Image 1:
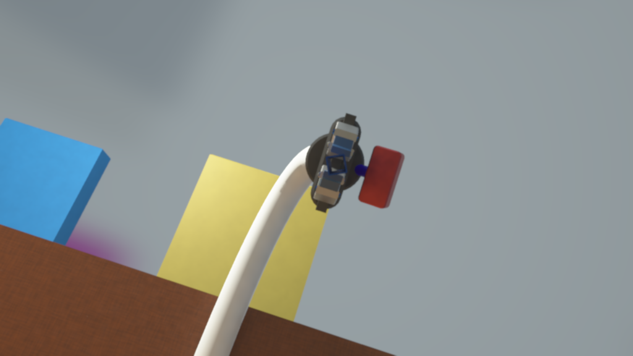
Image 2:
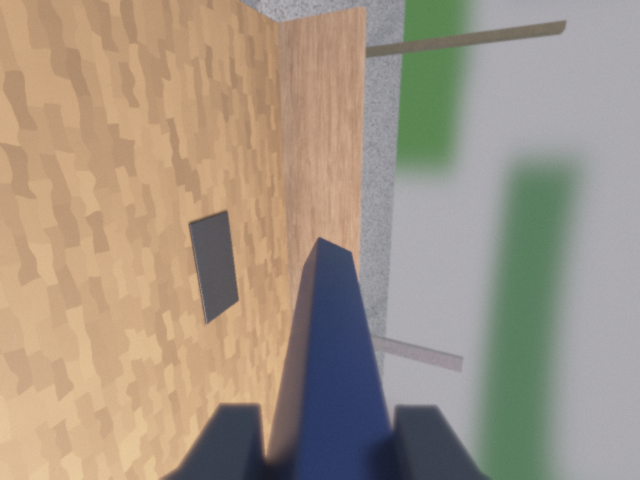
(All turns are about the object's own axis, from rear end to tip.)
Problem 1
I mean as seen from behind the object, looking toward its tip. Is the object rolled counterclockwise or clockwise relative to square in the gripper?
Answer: clockwise
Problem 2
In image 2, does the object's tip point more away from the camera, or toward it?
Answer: away
